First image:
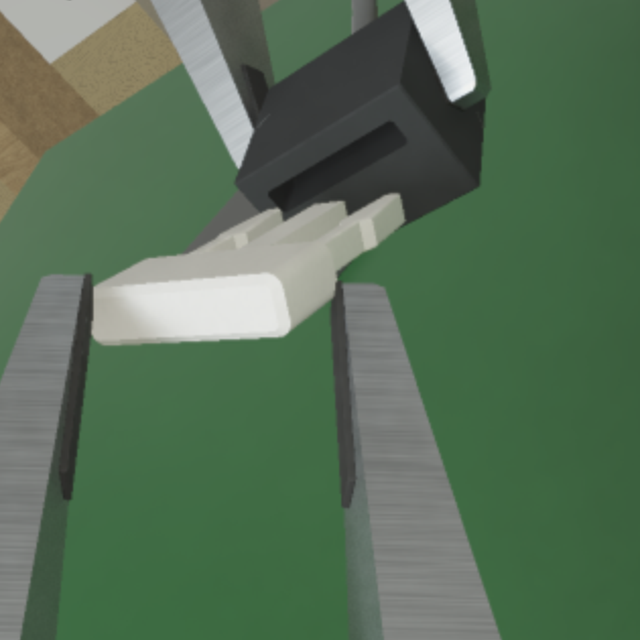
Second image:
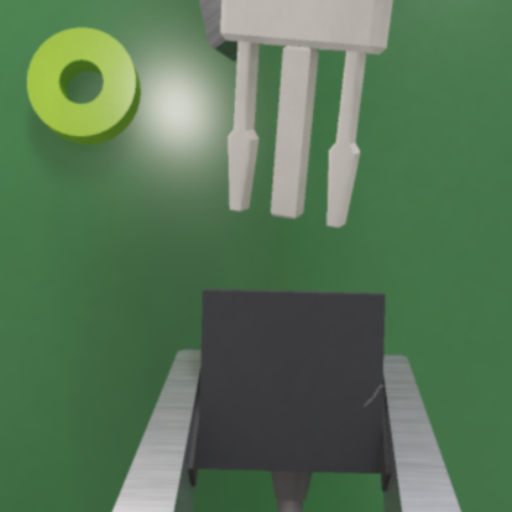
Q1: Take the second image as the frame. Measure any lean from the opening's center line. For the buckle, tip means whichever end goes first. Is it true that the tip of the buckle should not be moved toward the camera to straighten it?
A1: No

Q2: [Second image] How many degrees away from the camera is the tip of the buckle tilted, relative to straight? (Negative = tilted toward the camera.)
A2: 24°

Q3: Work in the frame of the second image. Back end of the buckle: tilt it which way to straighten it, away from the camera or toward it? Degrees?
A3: Away from the camera, 24°

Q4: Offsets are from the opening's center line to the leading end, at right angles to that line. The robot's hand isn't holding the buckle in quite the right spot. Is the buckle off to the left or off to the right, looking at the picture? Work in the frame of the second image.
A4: It's off to the left.

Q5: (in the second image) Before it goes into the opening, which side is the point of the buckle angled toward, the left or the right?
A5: It's angled toward the left.

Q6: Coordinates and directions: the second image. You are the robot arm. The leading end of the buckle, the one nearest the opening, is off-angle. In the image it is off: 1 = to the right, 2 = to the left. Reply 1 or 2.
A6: 2
